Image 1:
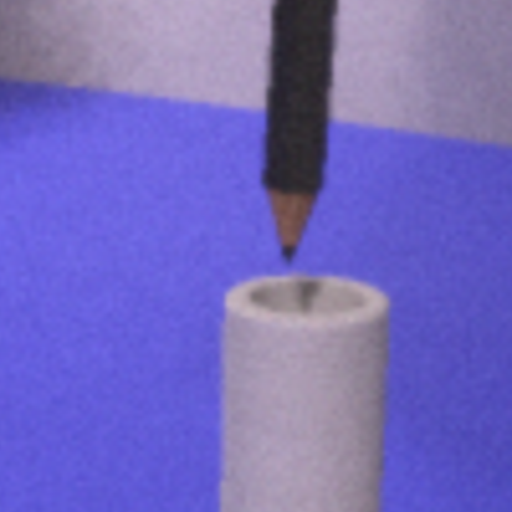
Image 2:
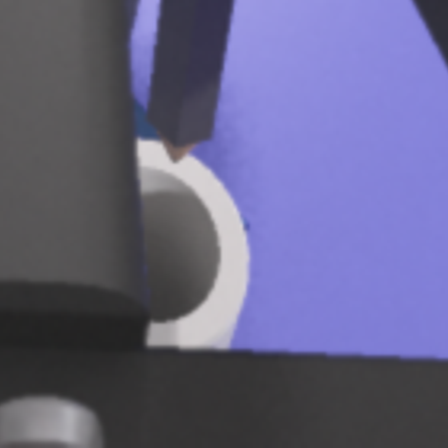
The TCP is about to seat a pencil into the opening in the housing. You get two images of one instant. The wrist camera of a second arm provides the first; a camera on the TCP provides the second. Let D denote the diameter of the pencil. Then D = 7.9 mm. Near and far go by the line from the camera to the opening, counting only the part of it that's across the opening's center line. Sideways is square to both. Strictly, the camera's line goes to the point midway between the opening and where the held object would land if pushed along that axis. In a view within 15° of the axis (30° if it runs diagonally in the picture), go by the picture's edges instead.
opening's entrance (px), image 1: (307, 297)
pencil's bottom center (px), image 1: (288, 262)
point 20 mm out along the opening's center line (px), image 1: (311, 143)
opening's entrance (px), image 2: (150, 241)
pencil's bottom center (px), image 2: (174, 159)
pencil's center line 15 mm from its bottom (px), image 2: (185, 82)
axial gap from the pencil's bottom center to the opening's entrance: 6.1 mm
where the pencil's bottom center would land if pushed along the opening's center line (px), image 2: (168, 188)
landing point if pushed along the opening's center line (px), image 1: (286, 309)
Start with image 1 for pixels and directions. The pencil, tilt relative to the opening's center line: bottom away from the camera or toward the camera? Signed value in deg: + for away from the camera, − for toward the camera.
1
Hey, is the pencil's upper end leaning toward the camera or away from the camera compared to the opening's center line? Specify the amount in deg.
toward, 1°
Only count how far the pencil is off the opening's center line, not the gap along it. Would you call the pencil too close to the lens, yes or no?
Yes
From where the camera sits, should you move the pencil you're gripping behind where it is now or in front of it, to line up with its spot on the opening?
Behind
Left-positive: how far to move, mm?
-2.5 mm
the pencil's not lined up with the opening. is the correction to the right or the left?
to the right
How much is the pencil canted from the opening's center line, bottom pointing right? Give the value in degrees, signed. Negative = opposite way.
-2
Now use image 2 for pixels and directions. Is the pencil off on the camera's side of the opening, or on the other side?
the other side
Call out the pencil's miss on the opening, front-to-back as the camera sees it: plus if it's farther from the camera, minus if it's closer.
+5.8 mm
